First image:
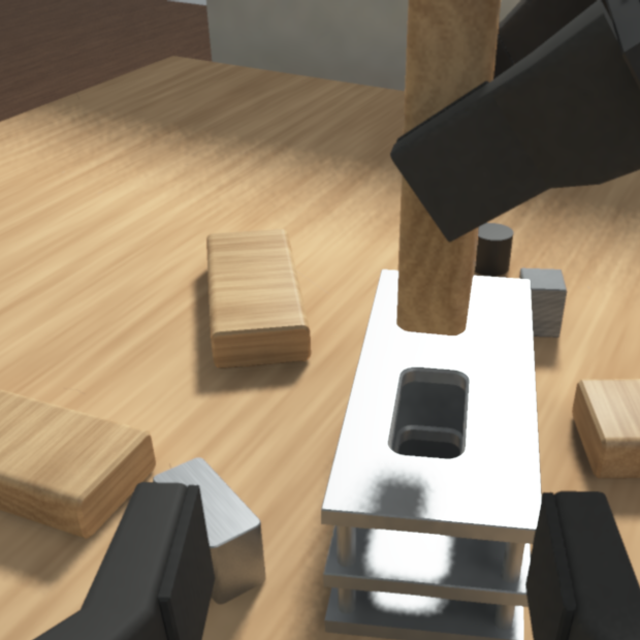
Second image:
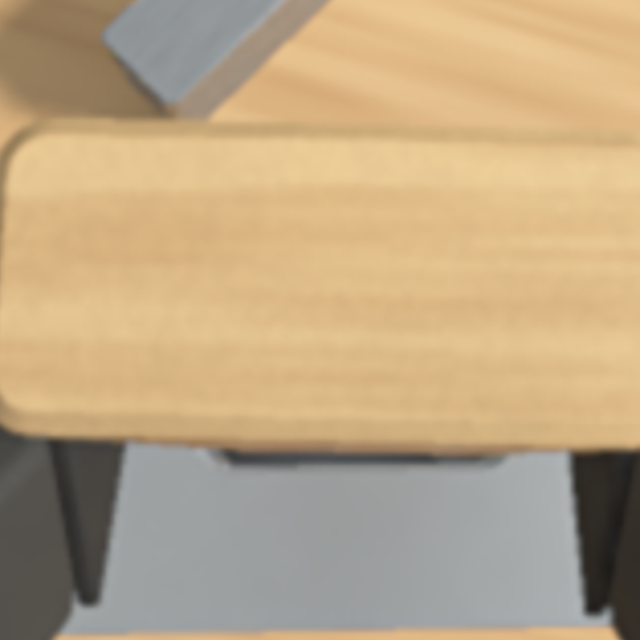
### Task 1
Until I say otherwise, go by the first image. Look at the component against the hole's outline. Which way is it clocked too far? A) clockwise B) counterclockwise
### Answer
A
